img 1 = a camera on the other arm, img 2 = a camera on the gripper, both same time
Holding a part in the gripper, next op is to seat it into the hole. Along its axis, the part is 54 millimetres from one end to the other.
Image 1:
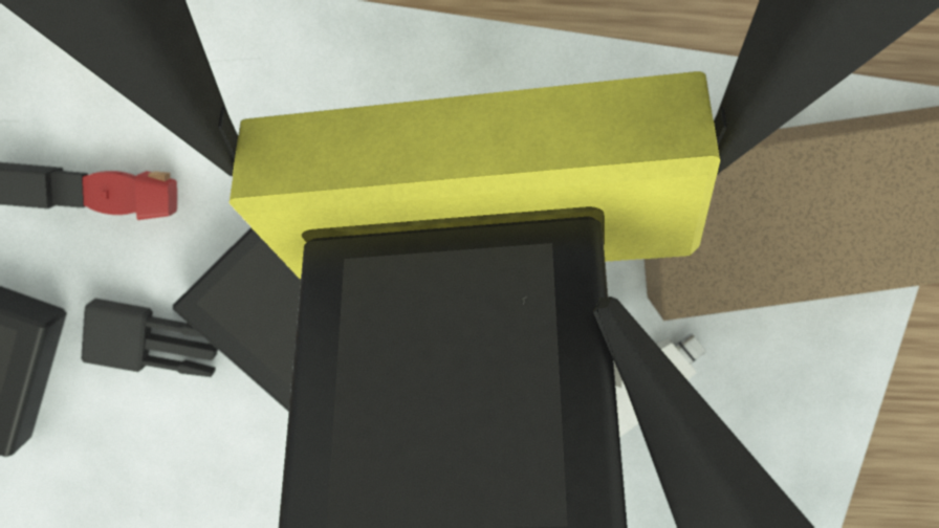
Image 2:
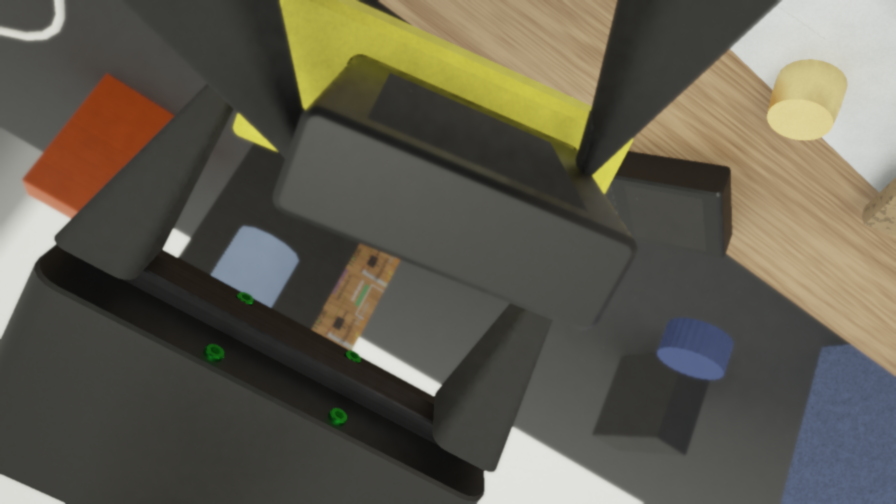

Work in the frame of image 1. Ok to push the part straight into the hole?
Yes. It's lined up and straight, so guide it straight in.

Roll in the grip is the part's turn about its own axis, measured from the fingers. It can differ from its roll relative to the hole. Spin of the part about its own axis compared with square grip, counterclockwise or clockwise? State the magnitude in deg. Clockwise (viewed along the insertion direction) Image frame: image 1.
clockwise, 23°

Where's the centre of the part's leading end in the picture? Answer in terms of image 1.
(455, 245)

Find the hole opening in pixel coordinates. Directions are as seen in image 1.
(455, 240)

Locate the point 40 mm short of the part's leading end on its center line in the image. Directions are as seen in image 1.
(454, 474)

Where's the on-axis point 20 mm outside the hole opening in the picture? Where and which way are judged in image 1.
(454, 347)

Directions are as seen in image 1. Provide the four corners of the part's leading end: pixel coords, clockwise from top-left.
(308, 238), (594, 215), (596, 251), (334, 270)

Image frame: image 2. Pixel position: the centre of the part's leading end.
(454, 139)

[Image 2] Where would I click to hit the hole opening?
(454, 139)

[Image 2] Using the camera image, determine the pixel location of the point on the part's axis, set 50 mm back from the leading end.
(457, 218)

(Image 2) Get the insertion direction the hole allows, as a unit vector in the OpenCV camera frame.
[0.00, -0.37, 0.93]

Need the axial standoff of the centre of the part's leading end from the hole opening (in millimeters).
0.9 mm

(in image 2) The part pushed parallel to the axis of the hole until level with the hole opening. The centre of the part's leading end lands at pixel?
(454, 138)

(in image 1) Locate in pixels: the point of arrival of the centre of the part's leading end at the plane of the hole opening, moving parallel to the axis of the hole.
(455, 240)
